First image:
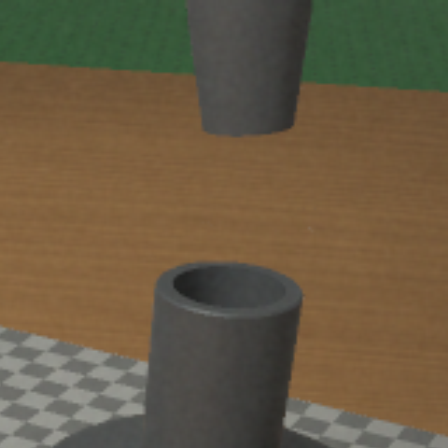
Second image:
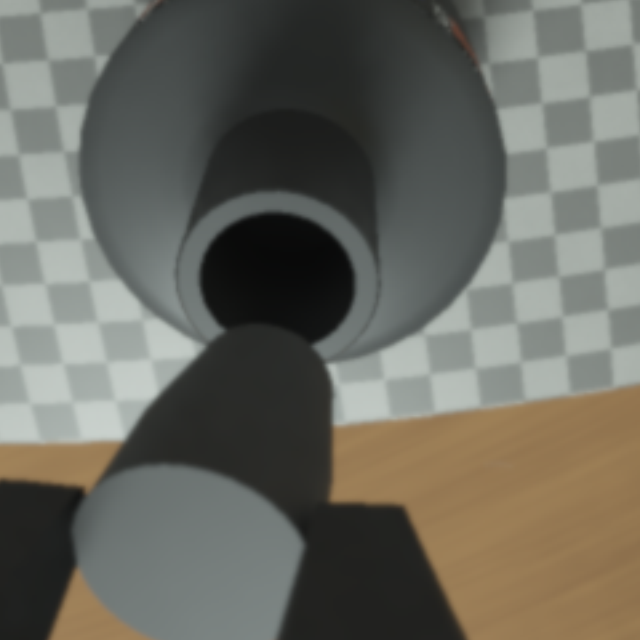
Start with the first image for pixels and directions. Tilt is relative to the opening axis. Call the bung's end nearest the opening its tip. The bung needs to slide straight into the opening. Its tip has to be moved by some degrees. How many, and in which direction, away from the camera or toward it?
4 degrees, away from the camera.
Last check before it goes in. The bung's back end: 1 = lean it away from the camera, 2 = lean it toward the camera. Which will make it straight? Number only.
2
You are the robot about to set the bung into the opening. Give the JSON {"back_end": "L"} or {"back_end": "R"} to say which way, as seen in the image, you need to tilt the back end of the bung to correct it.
{"back_end": "R"}
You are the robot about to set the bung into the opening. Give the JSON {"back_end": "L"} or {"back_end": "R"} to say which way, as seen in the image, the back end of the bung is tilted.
{"back_end": "L"}
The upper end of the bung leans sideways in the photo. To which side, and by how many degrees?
Left, 7°
